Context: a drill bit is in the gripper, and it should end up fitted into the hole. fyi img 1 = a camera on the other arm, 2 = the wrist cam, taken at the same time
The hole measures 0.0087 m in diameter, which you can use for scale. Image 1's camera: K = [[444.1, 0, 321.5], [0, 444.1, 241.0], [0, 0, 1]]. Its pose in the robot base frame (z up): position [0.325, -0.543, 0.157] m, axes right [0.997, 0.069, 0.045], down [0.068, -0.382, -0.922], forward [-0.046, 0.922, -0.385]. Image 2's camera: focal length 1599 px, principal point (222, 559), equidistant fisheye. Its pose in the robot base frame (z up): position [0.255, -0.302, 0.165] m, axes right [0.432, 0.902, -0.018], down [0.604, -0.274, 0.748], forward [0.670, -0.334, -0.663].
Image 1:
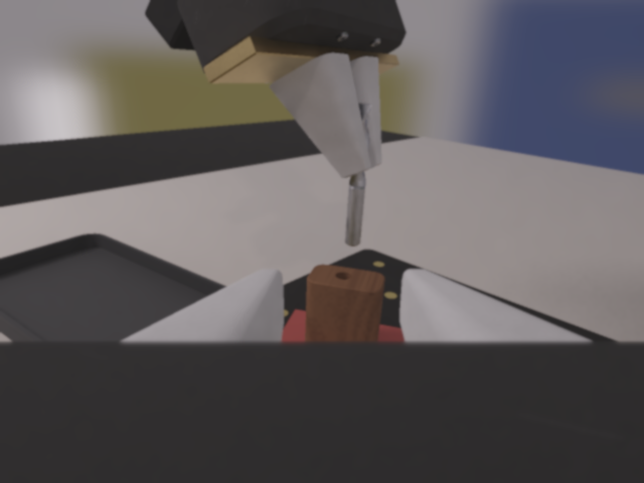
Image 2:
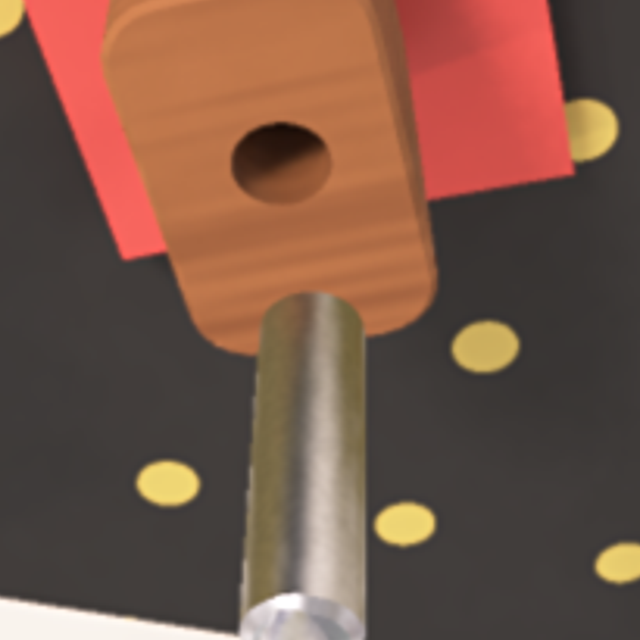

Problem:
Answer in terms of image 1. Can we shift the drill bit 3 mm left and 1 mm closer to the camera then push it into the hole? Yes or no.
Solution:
No. Tilt the drill bit's rear end 3 degrees farther from the camera, pivoting on its leading end. Then make that move, and push it straight in.
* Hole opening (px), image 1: (343, 275)
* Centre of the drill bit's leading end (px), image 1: (352, 243)
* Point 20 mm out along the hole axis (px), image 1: (346, 240)
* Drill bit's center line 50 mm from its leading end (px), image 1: (360, 147)
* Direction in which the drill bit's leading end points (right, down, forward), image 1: [-0.04, 0.90, 0.43]
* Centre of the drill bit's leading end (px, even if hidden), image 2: (312, 324)
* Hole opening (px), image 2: (281, 164)
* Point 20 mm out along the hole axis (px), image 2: (283, 312)
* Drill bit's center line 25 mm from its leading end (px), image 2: (304, 570)
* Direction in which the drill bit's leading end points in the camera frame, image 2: [0.06, -0.76, 0.64]
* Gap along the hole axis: 18 mm
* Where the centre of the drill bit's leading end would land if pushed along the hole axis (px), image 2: (307, 189)
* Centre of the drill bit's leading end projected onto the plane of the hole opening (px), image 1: (349, 275)
